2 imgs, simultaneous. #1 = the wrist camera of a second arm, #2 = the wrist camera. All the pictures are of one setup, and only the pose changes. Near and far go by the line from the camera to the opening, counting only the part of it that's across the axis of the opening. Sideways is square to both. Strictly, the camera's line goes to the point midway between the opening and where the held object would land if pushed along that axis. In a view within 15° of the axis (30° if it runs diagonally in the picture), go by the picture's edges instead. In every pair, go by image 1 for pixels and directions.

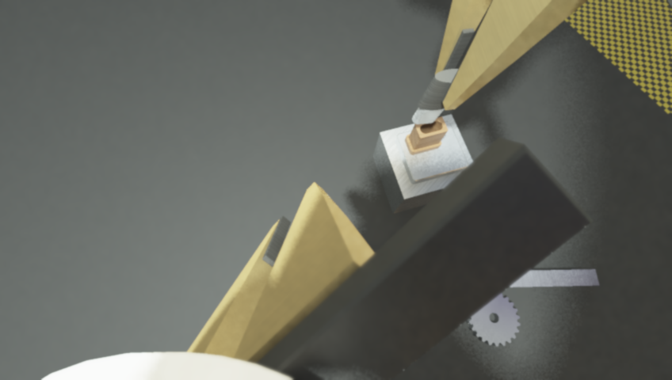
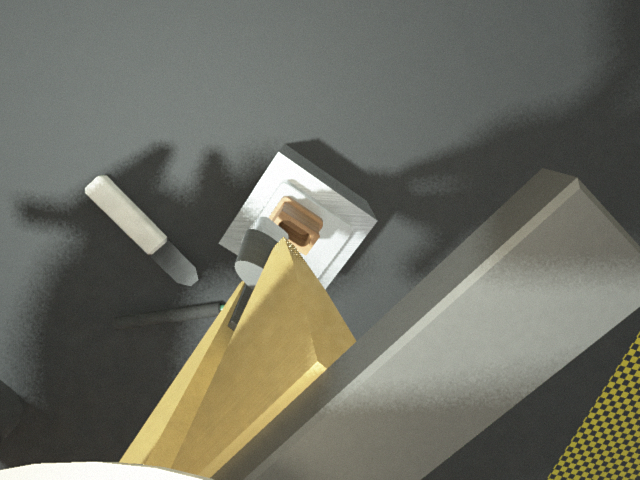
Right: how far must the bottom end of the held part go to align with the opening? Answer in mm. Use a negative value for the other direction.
8
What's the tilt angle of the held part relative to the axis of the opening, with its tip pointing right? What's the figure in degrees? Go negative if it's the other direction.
-4.9
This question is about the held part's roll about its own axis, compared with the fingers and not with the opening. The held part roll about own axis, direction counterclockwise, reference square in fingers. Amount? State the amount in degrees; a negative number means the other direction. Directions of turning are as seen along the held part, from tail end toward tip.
0.1
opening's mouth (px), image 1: (431, 127)
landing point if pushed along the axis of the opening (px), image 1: (417, 130)

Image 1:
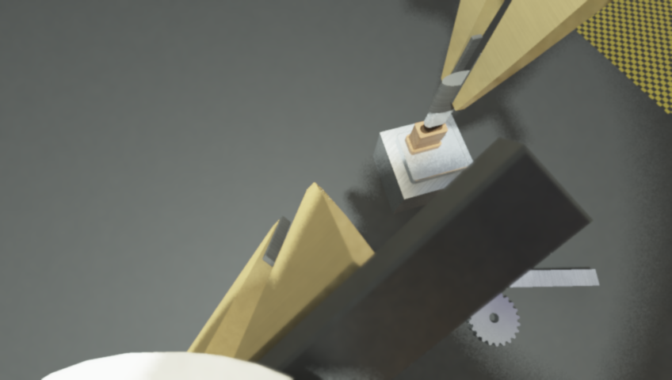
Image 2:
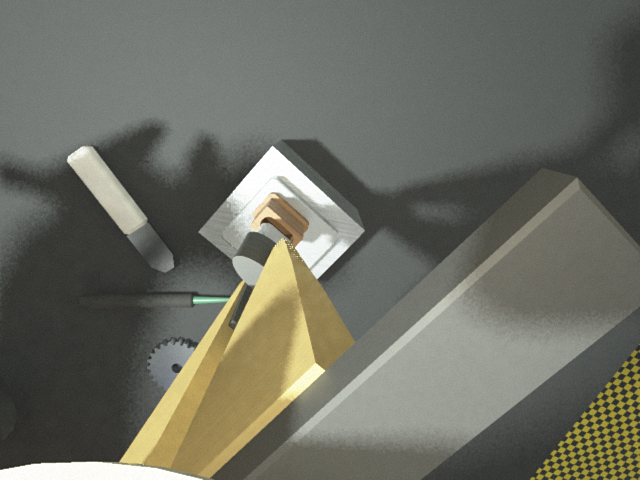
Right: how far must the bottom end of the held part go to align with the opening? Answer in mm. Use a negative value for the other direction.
0
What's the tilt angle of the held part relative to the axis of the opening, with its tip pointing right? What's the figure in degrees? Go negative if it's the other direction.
0.0
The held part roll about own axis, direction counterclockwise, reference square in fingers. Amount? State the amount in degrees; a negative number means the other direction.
0.0
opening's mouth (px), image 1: (431, 127)
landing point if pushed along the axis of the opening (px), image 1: (431, 127)

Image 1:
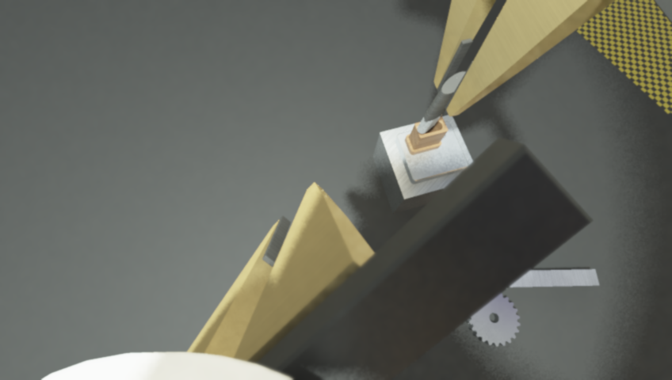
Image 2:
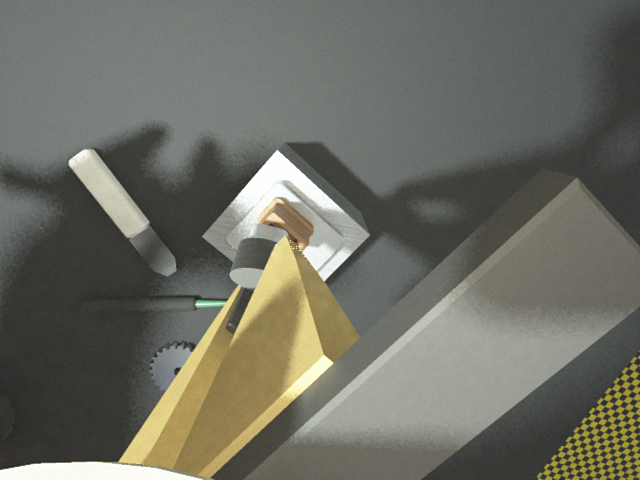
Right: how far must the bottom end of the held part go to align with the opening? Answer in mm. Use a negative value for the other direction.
4
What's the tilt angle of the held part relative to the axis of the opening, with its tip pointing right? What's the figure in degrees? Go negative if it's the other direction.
-3.0
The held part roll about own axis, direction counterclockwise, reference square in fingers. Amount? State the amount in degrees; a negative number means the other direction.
25.4
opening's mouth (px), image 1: (431, 127)
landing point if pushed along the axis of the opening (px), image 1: (423, 129)

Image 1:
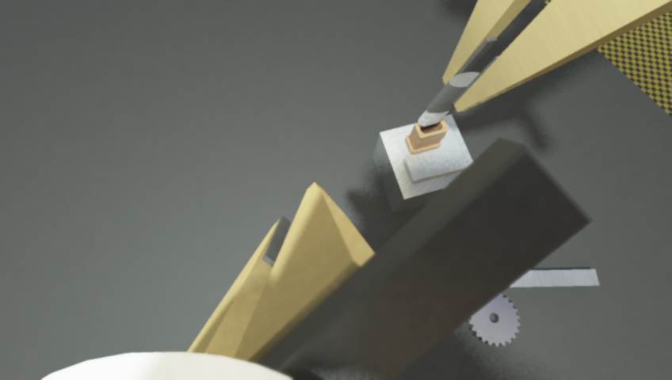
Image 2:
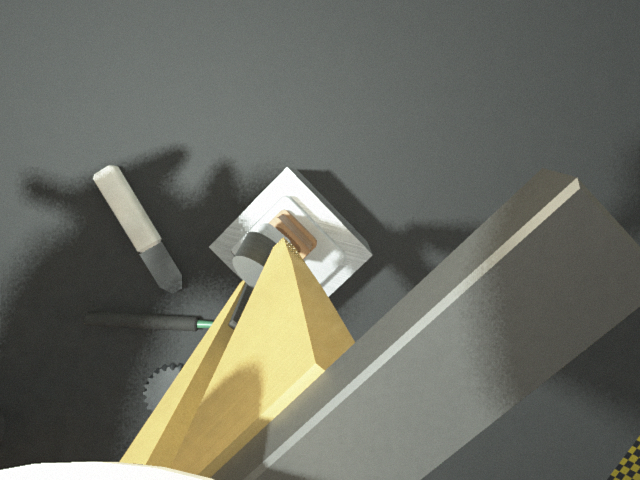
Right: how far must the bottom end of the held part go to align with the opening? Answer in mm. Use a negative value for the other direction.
4
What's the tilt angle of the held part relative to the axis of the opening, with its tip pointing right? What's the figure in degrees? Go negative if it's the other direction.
-8.8
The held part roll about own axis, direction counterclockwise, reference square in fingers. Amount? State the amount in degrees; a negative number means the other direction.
0.0
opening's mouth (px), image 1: (431, 127)
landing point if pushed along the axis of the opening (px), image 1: (424, 127)

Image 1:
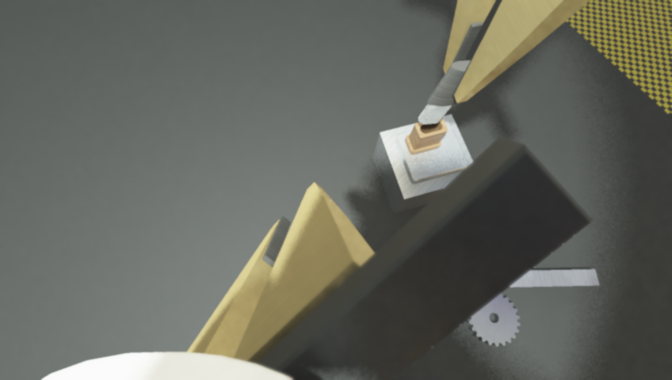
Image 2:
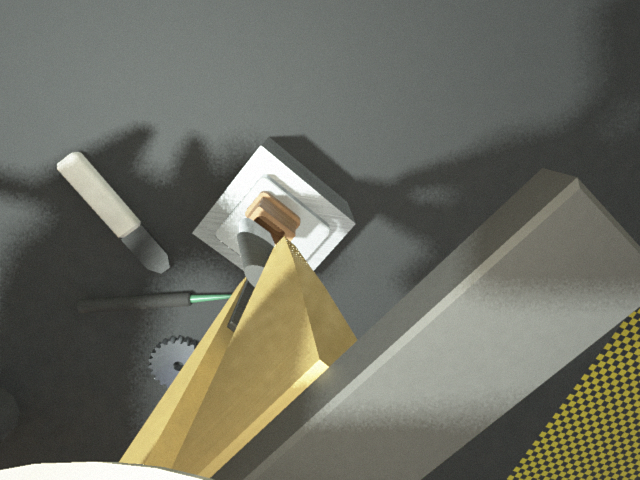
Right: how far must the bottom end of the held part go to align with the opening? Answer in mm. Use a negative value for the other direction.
4
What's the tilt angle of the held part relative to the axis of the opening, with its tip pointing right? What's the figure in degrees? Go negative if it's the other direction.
-5.7
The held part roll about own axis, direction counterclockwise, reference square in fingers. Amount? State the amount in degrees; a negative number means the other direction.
-0.6
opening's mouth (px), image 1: (431, 127)
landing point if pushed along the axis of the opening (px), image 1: (423, 129)
